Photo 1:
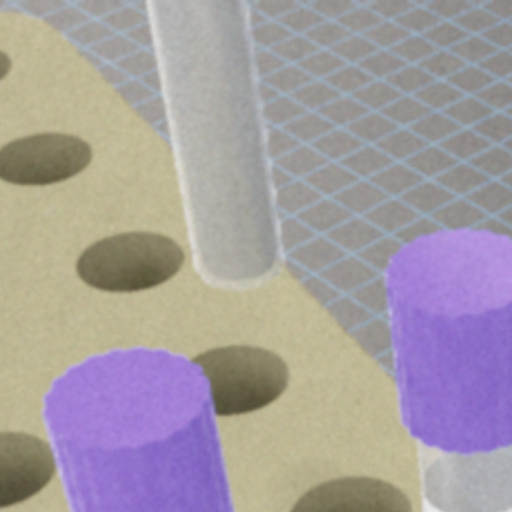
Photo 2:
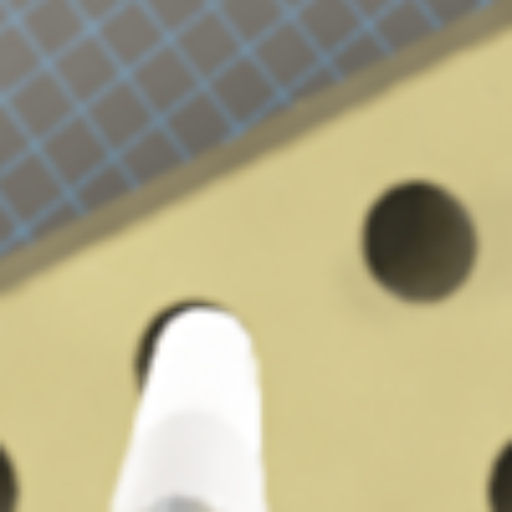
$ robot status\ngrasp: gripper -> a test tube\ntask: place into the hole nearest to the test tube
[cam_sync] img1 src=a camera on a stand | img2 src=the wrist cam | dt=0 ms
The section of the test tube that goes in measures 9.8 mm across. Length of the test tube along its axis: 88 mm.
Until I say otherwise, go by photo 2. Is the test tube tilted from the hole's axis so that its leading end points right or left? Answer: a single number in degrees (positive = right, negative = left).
2
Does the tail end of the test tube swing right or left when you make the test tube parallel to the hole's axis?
right
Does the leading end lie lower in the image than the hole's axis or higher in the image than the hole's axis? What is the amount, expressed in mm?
higher, 3 mm
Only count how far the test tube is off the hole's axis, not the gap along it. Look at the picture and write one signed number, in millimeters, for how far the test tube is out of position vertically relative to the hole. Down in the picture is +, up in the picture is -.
-3 mm
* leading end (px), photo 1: (241, 268)
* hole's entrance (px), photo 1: (232, 379)
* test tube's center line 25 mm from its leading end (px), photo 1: (206, 58)
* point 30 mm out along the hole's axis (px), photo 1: (190, 156)
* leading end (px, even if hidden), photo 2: (205, 361)
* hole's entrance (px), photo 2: (193, 364)
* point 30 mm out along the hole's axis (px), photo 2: (198, 432)
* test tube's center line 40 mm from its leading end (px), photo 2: (194, 469)
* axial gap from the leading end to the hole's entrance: 16 mm
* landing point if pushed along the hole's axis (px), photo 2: (202, 332)
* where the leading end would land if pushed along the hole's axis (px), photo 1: (260, 382)
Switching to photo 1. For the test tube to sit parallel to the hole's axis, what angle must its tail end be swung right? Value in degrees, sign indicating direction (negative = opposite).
-1
